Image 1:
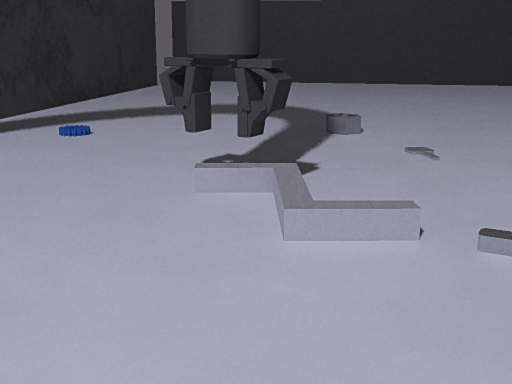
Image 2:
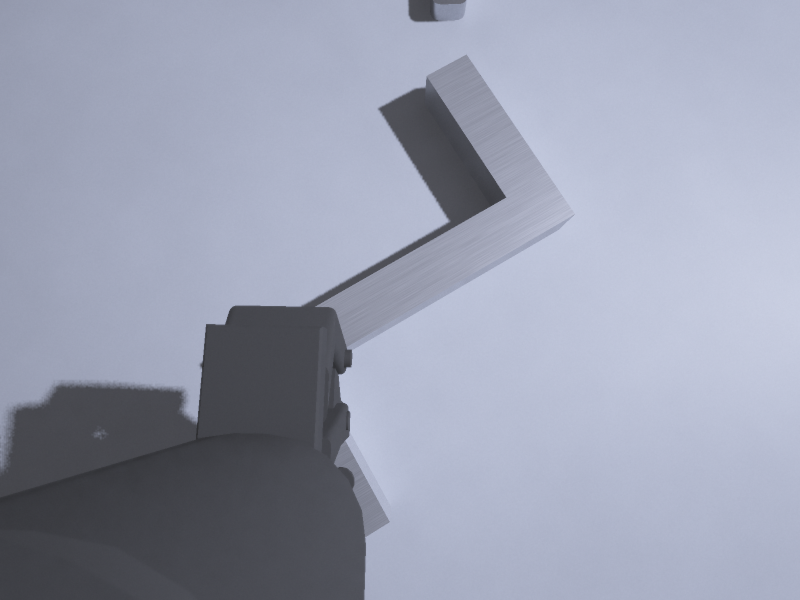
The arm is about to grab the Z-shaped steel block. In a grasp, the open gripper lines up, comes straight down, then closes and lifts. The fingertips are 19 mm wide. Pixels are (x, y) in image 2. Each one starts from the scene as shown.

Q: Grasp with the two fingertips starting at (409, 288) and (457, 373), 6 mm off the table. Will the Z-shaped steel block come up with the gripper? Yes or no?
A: No

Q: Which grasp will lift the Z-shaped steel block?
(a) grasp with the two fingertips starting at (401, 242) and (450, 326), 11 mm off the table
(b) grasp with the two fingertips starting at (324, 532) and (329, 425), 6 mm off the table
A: (a)
